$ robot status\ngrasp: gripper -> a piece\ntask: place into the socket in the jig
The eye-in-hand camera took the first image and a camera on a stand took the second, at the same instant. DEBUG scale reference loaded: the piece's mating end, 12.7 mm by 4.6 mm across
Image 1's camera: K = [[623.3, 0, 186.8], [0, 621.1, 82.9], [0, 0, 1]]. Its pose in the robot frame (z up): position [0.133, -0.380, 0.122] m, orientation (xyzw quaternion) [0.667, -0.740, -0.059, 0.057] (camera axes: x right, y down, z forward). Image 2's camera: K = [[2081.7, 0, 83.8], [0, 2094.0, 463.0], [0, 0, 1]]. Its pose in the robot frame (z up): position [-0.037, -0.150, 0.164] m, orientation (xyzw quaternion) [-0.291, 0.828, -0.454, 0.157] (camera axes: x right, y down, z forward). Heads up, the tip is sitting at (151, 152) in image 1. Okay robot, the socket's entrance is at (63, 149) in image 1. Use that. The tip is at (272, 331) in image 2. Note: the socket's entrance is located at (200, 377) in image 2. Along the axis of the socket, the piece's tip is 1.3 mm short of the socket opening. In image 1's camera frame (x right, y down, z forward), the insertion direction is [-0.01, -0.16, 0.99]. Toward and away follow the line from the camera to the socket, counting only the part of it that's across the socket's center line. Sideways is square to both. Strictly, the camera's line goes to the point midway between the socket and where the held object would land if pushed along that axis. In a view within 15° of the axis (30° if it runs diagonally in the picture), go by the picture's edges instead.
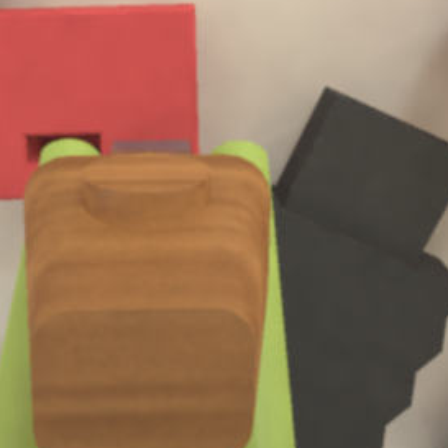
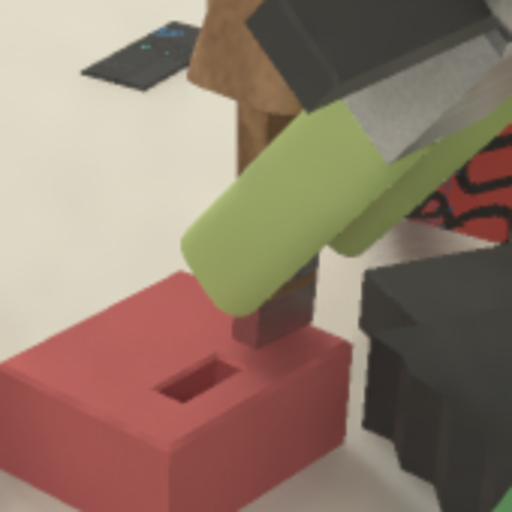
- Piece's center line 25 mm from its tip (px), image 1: (149, 203)
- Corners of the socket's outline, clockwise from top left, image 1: (24, 136), (100, 134), (101, 161), (26, 163)
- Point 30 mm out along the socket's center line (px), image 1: (17, 213)
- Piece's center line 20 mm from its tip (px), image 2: (283, 202)
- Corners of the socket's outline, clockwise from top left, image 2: (156, 388), (216, 354), (242, 366), (182, 400)
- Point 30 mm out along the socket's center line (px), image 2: (207, 179)
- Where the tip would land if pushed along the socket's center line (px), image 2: (272, 339)
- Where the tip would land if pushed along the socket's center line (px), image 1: (151, 150)
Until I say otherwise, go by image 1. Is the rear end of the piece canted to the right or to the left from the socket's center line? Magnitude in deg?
Right, 2°
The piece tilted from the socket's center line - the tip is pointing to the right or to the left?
Left
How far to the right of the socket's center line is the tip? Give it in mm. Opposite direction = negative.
14.0
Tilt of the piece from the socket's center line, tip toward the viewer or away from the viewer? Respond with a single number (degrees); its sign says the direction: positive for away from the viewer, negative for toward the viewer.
1
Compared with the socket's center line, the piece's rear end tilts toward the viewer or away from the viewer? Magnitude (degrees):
Toward, 1°
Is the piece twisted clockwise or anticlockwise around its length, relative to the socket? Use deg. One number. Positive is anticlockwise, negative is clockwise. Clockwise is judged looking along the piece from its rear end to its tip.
-2
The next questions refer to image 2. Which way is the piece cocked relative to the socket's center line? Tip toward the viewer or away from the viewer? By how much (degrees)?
Toward, 2°
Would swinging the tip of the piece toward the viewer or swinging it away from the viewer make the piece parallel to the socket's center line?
Away
